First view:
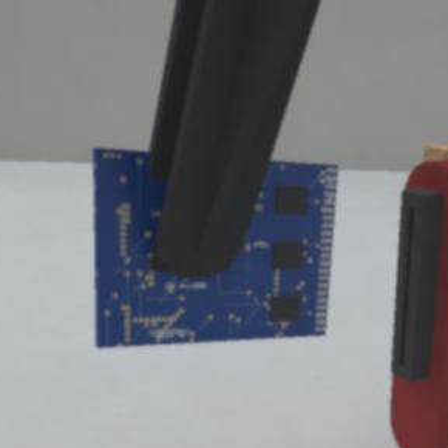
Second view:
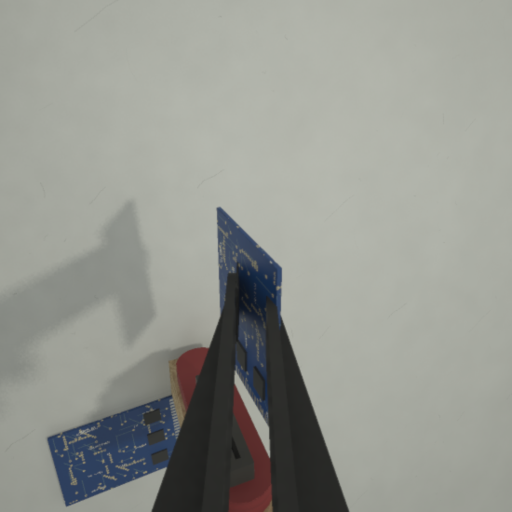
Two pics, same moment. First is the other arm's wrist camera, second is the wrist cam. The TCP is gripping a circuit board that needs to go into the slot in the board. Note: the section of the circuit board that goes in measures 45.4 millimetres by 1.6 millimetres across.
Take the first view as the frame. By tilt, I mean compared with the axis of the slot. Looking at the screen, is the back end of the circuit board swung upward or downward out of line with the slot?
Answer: upward
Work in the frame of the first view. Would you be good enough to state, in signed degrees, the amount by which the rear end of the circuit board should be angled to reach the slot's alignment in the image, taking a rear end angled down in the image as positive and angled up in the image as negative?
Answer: +7°
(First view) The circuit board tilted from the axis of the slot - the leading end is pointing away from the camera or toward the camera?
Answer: away
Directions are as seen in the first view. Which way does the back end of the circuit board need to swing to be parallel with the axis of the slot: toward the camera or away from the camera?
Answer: away
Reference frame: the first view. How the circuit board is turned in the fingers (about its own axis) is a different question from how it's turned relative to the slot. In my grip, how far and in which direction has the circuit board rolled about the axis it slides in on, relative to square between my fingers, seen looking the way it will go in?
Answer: 27° counterclockwise
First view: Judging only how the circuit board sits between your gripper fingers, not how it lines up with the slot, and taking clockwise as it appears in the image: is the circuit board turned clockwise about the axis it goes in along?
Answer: No
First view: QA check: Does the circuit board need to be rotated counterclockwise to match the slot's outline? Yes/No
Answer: No
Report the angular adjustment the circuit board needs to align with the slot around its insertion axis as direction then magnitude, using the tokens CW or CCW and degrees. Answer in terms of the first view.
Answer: CW 6
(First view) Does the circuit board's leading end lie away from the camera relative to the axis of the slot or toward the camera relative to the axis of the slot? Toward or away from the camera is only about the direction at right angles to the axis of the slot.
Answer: away
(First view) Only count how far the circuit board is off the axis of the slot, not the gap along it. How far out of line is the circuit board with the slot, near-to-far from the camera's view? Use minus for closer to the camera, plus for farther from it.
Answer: +3.4 mm
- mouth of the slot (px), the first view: [406, 290]
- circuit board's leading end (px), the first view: [330, 252]
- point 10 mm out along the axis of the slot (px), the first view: [377, 295]
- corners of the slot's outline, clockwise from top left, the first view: [409, 207], [414, 208], [403, 366], [399, 364]
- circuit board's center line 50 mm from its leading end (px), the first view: [162, 251]
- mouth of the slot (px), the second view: [221, 413]
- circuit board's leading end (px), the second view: [245, 384]
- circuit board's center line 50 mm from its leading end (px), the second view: [245, 276]
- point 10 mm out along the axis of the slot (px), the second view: [219, 393]
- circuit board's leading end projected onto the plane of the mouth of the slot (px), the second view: [247, 429]
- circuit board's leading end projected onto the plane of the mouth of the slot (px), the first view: [392, 243]
